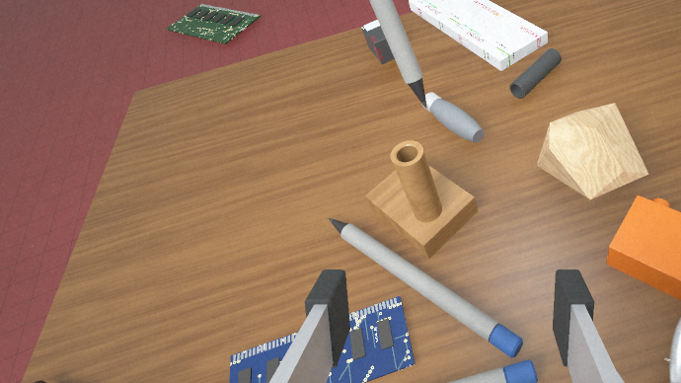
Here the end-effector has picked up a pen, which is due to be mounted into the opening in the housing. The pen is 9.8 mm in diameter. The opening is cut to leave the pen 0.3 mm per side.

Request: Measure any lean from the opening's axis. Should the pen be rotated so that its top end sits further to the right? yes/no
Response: yes
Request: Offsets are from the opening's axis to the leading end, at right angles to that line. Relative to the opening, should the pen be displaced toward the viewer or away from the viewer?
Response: Toward the viewer
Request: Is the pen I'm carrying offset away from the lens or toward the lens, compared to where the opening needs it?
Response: It's offset away from the lens.
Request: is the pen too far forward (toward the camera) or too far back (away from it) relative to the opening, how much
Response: too far back, 26.3 mm
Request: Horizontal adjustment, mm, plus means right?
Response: -16.1 mm
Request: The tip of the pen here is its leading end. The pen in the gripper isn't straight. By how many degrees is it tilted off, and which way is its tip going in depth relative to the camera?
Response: 21°, tip toward the camera
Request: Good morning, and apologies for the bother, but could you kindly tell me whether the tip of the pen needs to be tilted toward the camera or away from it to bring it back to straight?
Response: Away
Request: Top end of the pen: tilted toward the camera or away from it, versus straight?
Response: Away
